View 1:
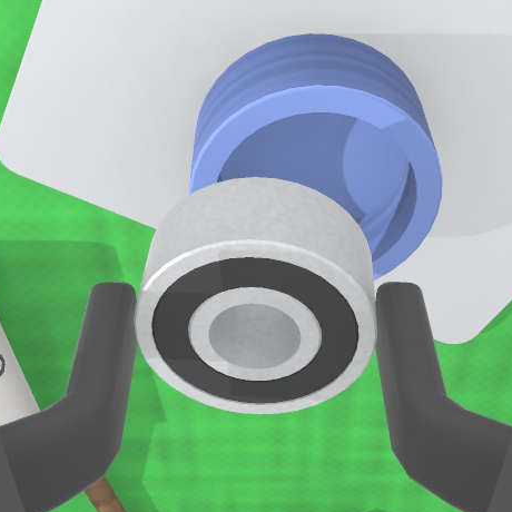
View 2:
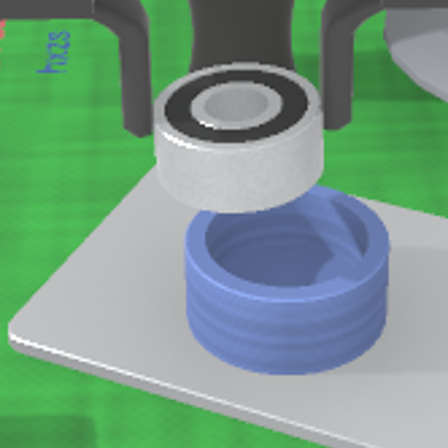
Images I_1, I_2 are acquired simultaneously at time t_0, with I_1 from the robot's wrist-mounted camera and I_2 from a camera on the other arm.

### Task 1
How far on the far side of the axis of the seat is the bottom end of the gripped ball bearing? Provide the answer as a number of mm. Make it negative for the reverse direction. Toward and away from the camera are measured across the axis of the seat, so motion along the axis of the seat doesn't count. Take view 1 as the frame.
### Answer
-1
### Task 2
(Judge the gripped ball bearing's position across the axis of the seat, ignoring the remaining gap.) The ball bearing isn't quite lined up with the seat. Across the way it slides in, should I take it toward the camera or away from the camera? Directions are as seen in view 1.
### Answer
away
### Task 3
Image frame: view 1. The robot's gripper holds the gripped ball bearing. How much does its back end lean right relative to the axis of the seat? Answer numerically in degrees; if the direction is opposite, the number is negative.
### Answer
-3
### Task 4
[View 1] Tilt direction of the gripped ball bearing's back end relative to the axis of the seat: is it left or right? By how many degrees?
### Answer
left, 3°
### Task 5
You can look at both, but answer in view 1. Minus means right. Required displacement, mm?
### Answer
-8 mm
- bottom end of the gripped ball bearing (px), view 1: (260, 270)
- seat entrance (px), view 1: (315, 202)
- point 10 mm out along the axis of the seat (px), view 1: (319, 248)
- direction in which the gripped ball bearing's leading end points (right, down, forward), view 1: [0.06, -0.67, 0.74]
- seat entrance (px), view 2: (286, 237)
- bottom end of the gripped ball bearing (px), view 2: (240, 165)
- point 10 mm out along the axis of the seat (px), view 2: (287, 188)
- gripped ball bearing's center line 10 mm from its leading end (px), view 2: (236, 113)
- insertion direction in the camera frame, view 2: [0.00, 0.88, 0.47]
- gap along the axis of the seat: 15 mm
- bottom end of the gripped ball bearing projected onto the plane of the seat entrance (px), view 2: (241, 238)
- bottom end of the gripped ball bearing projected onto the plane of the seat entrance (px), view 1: (259, 201)
